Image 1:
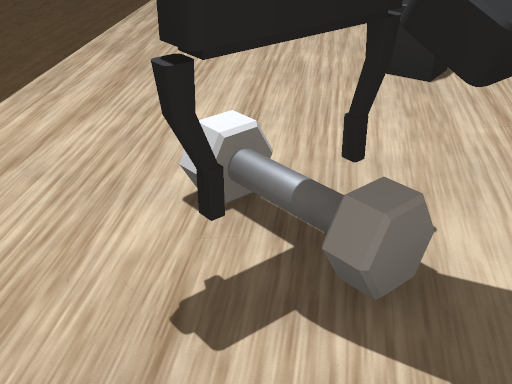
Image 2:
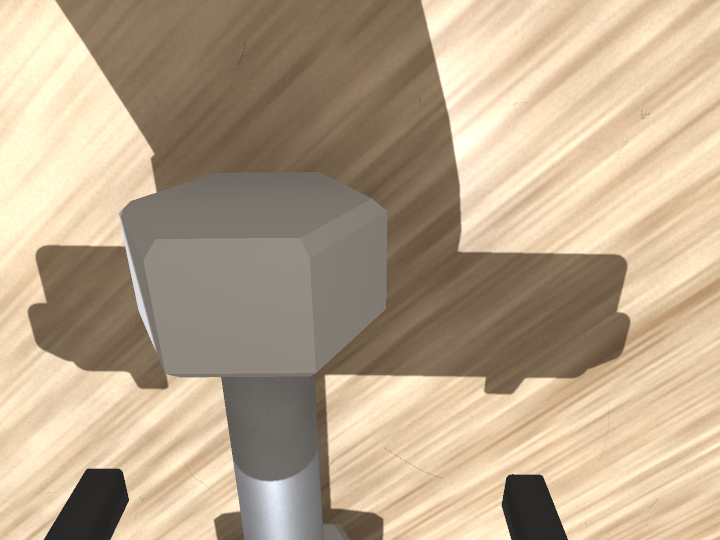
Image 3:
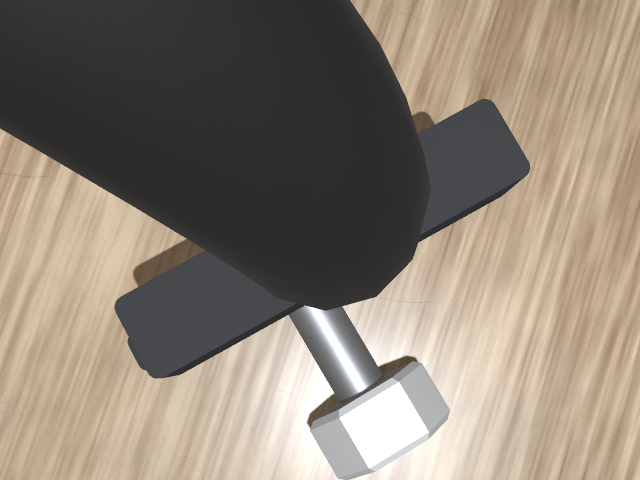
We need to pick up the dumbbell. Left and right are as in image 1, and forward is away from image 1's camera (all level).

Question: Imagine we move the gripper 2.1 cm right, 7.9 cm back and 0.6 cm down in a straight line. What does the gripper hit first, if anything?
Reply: The dumbbell
